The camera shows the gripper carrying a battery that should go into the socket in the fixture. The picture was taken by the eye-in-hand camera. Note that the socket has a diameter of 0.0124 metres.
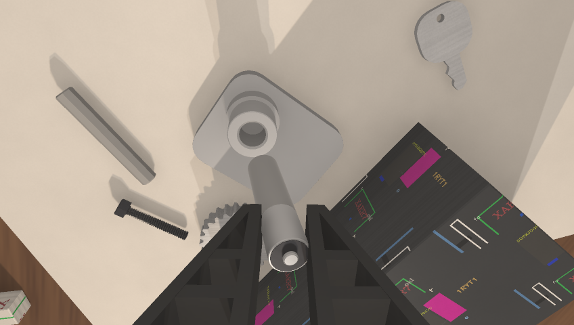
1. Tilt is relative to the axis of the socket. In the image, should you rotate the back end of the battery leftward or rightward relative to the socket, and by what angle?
Leftward, 7°

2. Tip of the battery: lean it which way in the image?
Right

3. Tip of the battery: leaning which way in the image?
Left

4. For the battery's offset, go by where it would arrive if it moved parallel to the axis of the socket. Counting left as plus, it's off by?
-3.8 mm

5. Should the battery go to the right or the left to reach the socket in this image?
The left

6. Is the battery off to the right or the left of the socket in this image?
The right

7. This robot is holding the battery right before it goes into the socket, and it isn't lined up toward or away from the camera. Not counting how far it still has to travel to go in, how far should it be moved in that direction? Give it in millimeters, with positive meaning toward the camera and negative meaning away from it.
-6.0 mm
